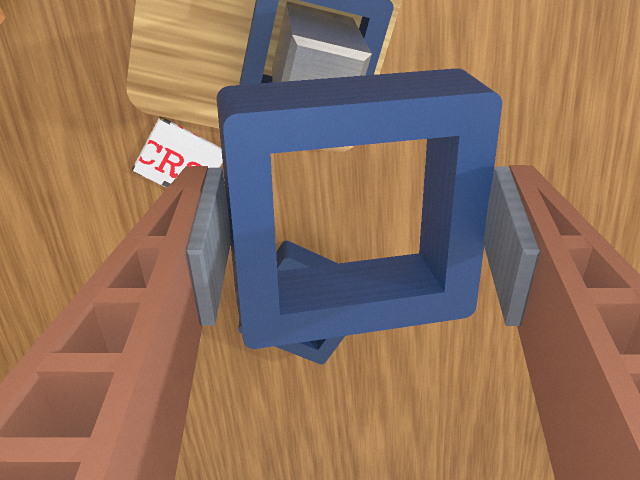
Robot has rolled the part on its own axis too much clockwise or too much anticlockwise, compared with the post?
anticlockwise
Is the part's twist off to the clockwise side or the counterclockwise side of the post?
counterclockwise
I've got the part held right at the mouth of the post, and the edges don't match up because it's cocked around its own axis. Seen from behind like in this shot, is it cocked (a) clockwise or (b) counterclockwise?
b
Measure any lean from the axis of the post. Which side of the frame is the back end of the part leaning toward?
Right
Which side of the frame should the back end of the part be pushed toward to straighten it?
Left
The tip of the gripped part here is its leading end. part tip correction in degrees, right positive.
7
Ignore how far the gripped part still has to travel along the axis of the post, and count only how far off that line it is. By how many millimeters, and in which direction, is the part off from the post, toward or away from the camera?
5 mm toward the camera
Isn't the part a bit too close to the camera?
Yes
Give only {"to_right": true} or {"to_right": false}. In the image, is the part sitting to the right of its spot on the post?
{"to_right": false}
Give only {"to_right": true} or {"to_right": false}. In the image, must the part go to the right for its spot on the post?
{"to_right": true}
